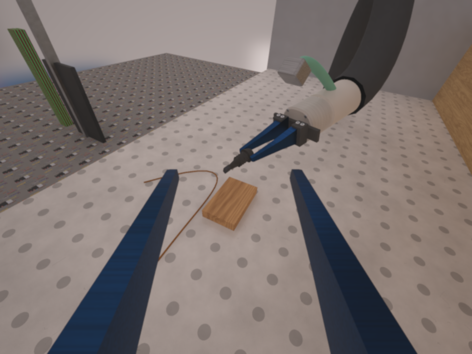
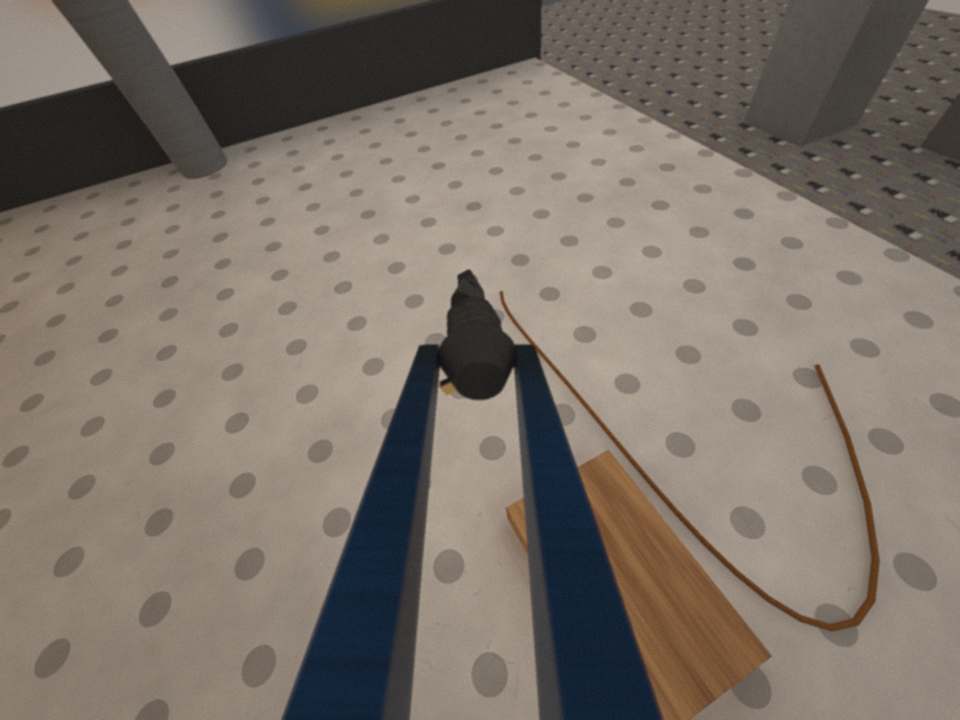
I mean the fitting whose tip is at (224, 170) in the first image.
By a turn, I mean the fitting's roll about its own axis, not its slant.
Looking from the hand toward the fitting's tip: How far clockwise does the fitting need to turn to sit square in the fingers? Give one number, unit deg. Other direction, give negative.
28

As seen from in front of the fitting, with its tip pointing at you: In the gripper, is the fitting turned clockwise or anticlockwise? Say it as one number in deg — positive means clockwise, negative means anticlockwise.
28
